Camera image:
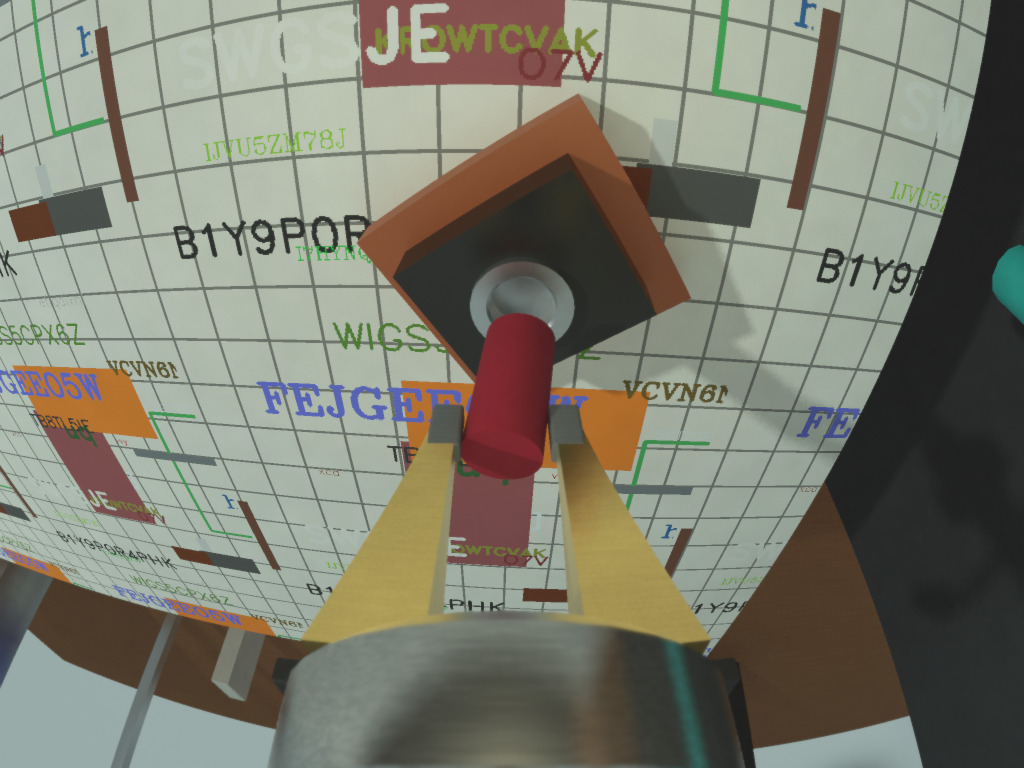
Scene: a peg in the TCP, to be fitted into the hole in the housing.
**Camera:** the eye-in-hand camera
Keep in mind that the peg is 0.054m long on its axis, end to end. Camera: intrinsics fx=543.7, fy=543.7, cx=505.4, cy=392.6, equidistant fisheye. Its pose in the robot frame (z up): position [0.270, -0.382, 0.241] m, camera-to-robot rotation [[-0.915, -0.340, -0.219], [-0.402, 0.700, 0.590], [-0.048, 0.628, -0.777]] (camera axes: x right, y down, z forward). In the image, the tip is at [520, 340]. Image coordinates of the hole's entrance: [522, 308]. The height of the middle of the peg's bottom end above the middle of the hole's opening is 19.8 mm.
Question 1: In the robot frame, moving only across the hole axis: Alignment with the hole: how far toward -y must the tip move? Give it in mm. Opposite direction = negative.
2.0
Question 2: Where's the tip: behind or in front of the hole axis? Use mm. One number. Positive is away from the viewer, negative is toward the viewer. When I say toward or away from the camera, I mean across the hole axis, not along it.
2.2
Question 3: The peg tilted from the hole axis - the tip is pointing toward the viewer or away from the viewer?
toward
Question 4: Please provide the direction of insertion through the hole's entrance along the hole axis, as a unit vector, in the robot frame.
[0.00, 0.00, -1.00]
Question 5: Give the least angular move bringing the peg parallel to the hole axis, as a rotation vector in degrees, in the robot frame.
[10, -1, 0]
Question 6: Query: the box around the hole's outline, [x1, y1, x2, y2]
[489, 279, 554, 336]
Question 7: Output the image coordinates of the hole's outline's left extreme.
[489, 307]
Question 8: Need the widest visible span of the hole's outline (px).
66
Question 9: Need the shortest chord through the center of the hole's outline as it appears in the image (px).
56
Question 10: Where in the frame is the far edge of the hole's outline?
[520, 336]
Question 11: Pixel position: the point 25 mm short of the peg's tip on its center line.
[512, 388]
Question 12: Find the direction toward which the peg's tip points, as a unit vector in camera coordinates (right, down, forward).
[0.13, -0.74, 0.66]
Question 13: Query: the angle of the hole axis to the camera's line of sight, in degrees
30
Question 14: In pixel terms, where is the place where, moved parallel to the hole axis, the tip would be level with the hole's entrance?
[522, 313]
